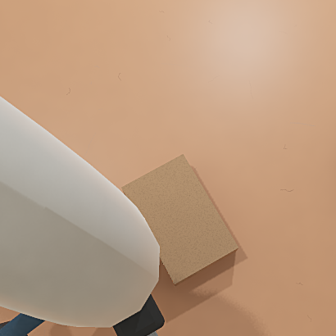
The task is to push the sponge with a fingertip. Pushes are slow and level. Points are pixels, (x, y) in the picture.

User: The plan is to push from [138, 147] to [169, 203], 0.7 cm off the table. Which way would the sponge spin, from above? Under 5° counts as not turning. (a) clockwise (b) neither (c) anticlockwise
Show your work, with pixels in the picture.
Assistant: In the picture, it goes mostly down.
The center of mass is at [179, 219].
The push's line passes through the center of mass.
Pushing down, through the center of mass, slides it with almost no turn.
Answer: b
